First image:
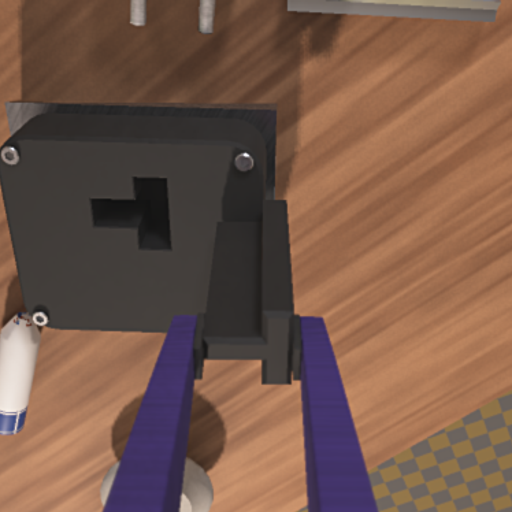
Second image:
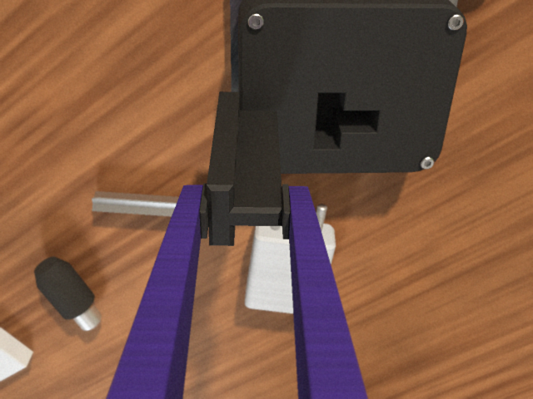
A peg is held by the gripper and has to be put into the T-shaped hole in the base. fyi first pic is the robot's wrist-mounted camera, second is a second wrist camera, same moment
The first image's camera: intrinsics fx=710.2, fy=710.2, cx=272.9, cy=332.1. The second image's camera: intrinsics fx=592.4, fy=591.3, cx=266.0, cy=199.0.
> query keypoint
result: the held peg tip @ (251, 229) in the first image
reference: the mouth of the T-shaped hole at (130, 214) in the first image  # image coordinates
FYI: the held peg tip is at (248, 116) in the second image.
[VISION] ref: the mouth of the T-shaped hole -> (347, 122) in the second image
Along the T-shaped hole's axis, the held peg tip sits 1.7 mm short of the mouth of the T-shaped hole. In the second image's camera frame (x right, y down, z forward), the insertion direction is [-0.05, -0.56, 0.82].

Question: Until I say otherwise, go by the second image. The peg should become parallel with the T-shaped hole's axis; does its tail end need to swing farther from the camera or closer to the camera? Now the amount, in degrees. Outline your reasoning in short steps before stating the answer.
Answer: Tip at (248, 116)
50 mm back along its center line: (246, 192)
If it were straight, that would be at (253, 193)
The difference has a component of 3.1 px closer to the camera
At about 2.88 px/mm, that's 3.1 / 2.88 = 1.1 mm
Its tail end leans asin(1.1 / 50) = 1° that way, so its tip points farther from the camera
So: 1° farther
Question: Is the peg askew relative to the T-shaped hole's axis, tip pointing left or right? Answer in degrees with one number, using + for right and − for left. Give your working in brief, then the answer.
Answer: Tip at (248, 116)
50 mm back along its center line: (246, 192)
If it were straight, that would be at (253, 193)
The difference has a component of 6.4 px left
At about 3.42 px/mm, that's 6.4 / 3.42 = 1.9 mm
Its tail end leans asin(1.9 / 50) = 2° that way, so its tip points right
So: 2
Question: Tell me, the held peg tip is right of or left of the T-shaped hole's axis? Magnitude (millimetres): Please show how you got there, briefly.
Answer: Tip at (248, 116), T-shaped hole at (347, 122)
Gap along the axis ≈ 1.7 mm
Pushed straight in, it lands at (248, 114)
Its miss has a component of 95.2 px left
Scale that way ≈ 2.74 px/mm
Offset = 95.2 / 2.74 = 34.7 mm
So: 34.7 mm left
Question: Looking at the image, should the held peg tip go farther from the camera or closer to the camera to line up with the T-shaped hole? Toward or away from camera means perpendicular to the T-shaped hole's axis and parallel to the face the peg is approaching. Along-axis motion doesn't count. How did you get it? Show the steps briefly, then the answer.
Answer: The second image: tip at (248, 116), T-shaped hole at (347, 122)
The first image: tip at (251, 229), T-shaped hole at (130, 214)
Let g be the gap along the axis, d the offset away from the second image's camera, and s the offset to the right in the second image
s ≈ -34.8 mm
In the second image it looks -14.3 mm out along the axis: 0.48 g + 0.86 d + 0.14 s = -14.3
In the first image it looks -12.3 mm out along the axis: 0.45 g - 0.66 d + 0.6 s = -12.3
Solving: g = 1.6 mm, d = -11.9 mm
So: Farther
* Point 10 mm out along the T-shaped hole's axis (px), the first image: (123, 227)
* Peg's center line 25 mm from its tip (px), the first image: (250, 269)
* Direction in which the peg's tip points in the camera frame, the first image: [-0.01, -0.55, 0.83]
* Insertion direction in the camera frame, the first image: [0.03, -0.54, 0.84]
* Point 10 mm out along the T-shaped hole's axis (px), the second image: (351, 134)
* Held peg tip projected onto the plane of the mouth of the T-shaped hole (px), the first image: (252, 227)
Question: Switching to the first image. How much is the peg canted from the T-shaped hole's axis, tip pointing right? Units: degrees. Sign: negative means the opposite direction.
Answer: -2
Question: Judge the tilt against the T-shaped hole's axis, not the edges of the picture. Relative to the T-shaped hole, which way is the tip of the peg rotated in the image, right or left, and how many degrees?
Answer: Left, 2 degrees
